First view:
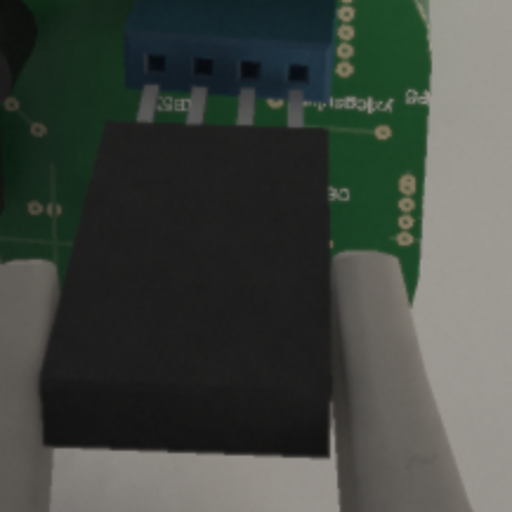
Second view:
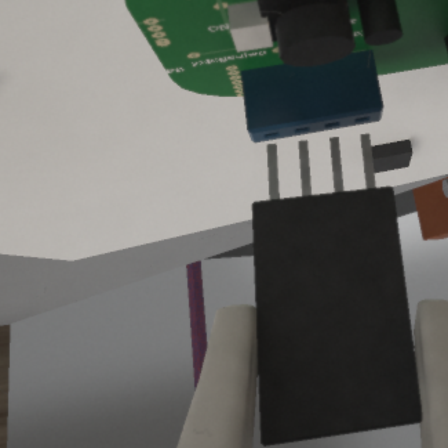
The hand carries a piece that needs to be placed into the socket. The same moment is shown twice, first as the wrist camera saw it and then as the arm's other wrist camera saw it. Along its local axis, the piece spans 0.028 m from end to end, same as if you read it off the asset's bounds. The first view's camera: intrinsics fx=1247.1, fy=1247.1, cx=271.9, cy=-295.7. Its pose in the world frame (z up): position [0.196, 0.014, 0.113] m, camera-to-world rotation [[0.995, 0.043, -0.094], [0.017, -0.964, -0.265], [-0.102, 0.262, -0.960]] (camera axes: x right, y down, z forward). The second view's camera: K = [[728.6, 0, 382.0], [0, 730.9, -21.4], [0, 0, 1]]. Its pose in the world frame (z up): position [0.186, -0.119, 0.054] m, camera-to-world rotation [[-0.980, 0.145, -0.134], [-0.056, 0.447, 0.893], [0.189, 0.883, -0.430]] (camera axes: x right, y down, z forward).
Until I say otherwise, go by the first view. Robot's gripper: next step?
Swing the piece's rear end 4.3° left, pivoting on its leading end. Move the piece 1 mm to the near side. Then guide it straight in.
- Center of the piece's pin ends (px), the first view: [223, 93]
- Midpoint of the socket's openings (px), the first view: [225, 69]
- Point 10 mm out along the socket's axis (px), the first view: [205, 151]
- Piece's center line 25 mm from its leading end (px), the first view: [190, 372]
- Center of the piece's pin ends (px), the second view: [318, 140]
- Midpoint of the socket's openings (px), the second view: [317, 127]
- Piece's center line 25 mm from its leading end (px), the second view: [339, 393]
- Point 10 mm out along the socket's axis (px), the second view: [331, 216]
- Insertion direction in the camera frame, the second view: [-0.19, -0.88, 0.43]
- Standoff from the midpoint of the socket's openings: 2 mm
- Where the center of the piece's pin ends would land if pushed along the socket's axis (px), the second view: [316, 125]
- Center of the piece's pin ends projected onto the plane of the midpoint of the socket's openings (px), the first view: [227, 80]
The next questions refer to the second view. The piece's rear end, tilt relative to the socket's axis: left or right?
Left
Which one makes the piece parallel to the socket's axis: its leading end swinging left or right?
Left
